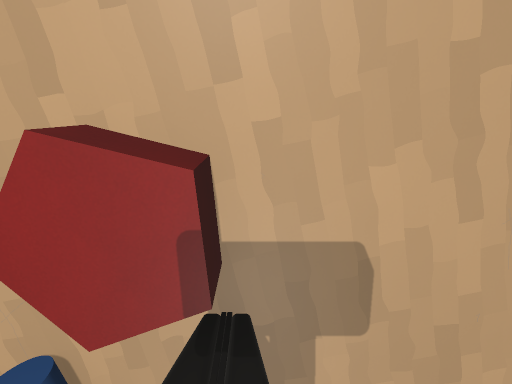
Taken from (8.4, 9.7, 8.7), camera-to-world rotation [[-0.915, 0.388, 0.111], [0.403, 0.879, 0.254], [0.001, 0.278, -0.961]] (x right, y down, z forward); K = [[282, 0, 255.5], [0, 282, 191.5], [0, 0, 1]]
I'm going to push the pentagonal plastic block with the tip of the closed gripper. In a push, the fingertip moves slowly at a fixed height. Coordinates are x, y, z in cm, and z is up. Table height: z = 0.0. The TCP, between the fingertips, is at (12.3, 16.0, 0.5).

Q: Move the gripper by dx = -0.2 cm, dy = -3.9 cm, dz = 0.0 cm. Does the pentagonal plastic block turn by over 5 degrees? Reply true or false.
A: true
